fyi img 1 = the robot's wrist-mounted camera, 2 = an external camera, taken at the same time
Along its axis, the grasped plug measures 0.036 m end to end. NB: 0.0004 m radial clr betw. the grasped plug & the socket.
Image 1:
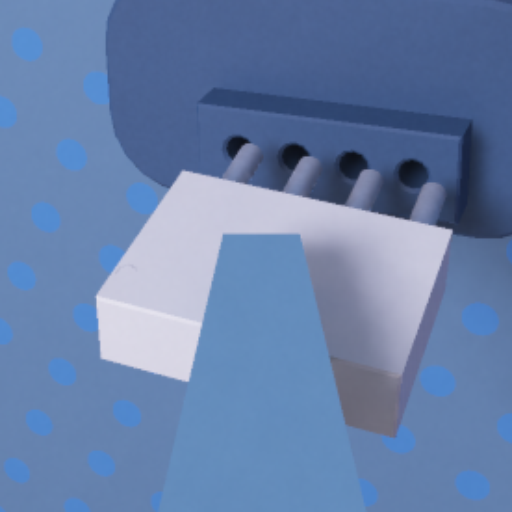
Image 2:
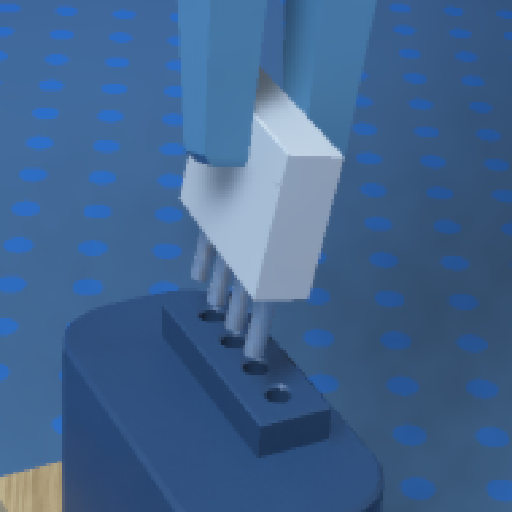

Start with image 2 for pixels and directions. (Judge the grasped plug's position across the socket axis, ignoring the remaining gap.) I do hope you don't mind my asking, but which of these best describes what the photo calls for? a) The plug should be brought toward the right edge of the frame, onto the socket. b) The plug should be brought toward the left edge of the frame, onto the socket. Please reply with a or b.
a
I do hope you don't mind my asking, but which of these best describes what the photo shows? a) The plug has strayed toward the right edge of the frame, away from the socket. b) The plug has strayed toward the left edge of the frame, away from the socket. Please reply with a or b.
b
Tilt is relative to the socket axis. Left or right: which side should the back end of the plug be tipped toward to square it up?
Left
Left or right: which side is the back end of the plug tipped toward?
Right
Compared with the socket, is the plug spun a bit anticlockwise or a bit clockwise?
clockwise
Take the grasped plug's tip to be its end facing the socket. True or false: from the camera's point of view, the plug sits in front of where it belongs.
False
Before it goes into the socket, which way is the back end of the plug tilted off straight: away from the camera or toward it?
The back end is tilted 5° away from the camera.
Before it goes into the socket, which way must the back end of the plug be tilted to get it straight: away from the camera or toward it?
The back end must be tilted 5° toward the camera.
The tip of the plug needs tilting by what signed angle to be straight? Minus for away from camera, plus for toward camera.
-5°
